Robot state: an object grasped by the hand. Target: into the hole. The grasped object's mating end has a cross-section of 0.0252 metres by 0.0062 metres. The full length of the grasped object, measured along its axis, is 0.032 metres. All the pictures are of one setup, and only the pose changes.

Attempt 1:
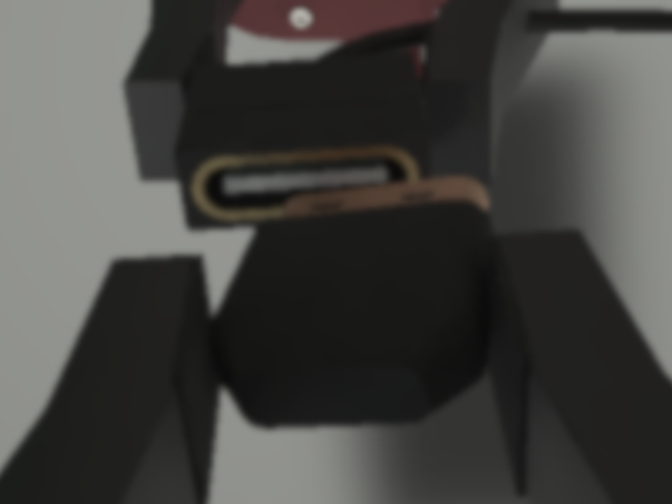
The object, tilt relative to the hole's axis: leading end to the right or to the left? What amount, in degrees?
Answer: 13.1° right
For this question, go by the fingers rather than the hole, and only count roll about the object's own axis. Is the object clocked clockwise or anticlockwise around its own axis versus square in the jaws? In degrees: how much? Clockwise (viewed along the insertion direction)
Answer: 11.8° anticlockwise
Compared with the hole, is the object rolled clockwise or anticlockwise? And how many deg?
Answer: 11.8° anticlockwise
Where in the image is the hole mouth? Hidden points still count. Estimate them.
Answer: [305, 183]

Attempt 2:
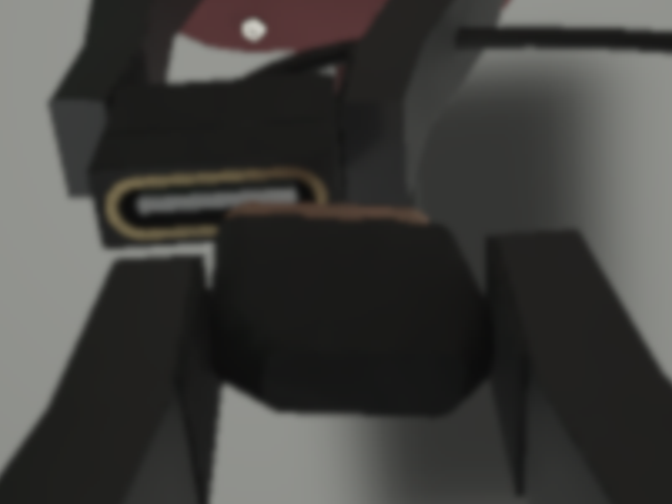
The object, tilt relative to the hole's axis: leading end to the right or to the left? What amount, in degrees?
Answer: 4.5° left
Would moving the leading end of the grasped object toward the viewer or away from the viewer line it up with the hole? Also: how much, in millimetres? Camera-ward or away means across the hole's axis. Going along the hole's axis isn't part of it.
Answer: 1.8 mm away
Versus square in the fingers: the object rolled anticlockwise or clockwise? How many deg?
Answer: 10.0° clockwise
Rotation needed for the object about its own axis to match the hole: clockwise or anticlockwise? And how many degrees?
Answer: 10.4° anticlockwise
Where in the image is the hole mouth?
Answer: [216, 204]

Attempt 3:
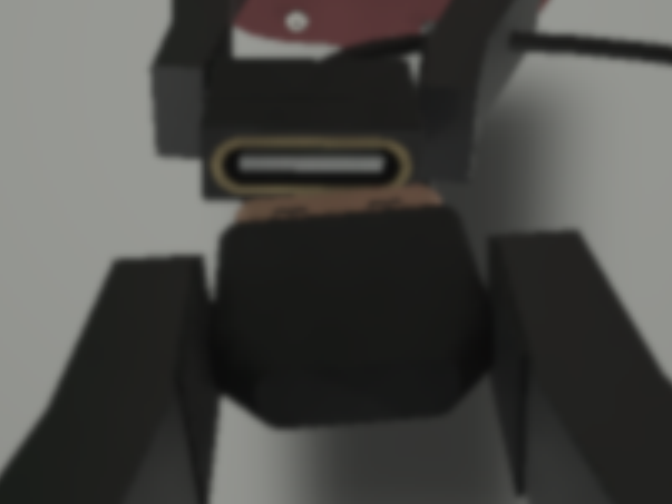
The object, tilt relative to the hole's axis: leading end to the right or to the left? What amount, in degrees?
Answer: 2.1° left
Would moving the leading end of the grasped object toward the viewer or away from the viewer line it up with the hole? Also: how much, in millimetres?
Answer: 5.7 mm away
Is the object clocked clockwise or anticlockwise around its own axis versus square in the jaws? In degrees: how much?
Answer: 0.0°
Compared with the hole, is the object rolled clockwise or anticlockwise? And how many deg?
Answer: 5.0° anticlockwise
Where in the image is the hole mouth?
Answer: [311, 166]

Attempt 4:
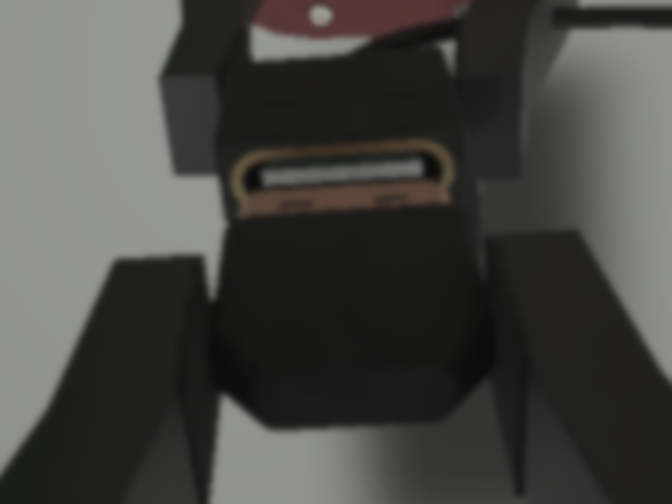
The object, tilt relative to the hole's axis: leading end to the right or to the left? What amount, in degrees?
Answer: 0.0°
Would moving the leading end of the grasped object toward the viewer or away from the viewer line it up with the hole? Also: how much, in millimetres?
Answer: 0.0 mm
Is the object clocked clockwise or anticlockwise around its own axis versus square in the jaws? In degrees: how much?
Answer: 0.0°
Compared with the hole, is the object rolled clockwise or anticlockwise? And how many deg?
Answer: 0.0°
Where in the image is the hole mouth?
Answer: [342, 176]
